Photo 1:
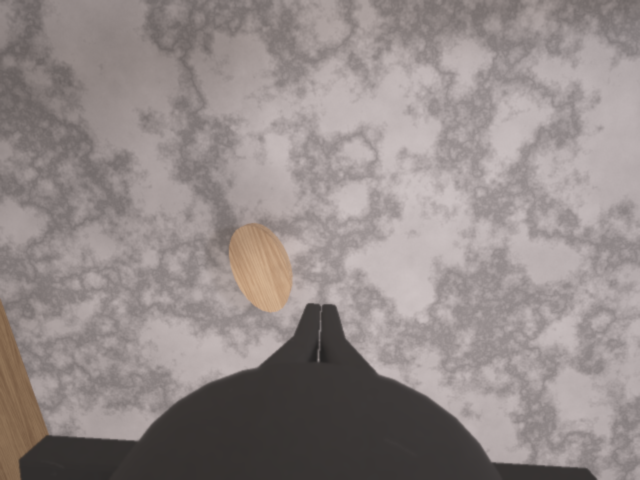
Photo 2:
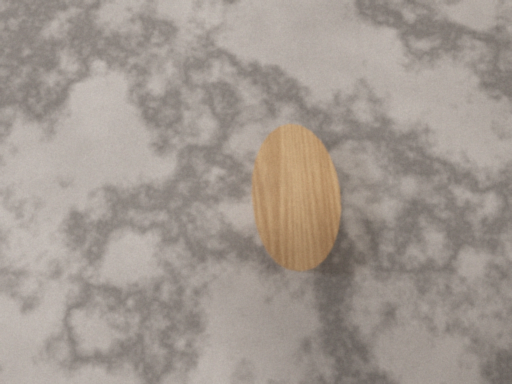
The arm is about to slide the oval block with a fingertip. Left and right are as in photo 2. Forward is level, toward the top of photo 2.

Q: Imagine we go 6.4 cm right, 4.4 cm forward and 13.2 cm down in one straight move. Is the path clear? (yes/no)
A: yes
